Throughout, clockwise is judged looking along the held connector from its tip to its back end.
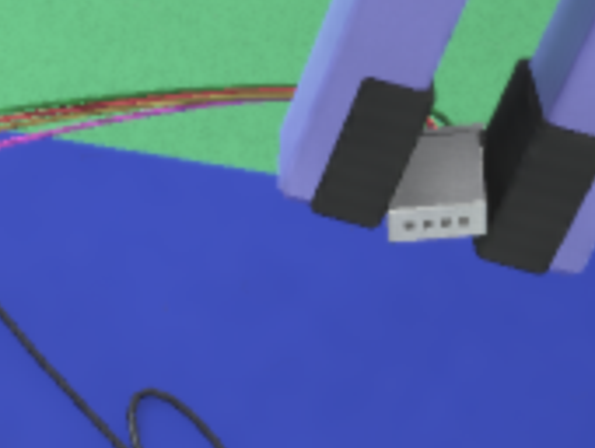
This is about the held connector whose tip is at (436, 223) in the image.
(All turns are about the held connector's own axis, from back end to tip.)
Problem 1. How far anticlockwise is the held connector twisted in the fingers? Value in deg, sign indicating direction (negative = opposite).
24
